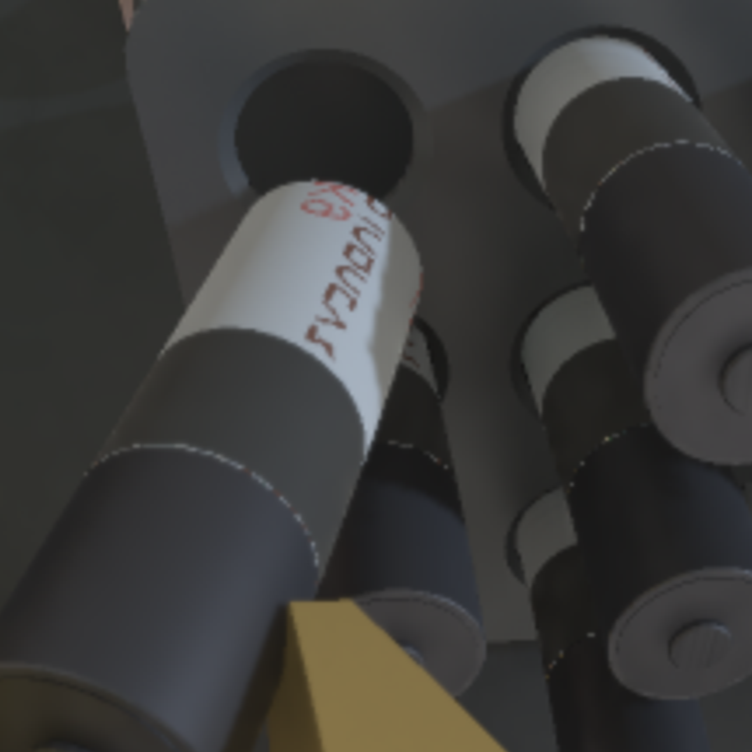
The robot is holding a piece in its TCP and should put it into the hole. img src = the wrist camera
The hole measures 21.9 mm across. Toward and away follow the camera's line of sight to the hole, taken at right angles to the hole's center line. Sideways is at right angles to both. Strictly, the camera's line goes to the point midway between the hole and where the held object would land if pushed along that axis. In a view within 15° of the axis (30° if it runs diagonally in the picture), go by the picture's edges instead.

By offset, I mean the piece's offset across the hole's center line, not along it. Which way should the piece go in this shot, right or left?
It should go right.
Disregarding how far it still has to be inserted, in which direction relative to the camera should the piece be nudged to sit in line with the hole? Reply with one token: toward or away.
toward
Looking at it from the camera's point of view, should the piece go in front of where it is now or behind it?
front
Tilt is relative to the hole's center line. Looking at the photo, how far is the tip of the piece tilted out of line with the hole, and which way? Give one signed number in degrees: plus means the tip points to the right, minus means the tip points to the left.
17°
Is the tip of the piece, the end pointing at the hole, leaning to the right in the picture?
Yes
